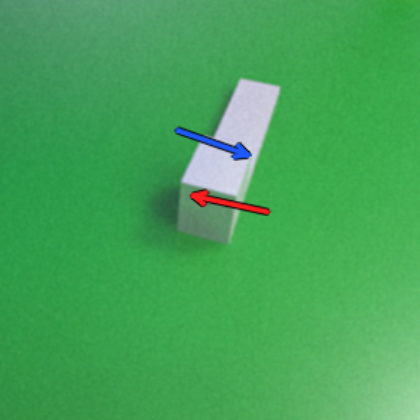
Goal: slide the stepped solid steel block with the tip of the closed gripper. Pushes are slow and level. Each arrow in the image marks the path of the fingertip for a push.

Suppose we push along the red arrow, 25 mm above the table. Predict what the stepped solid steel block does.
It slides, and turns clockwise by about 20° (seen from above).
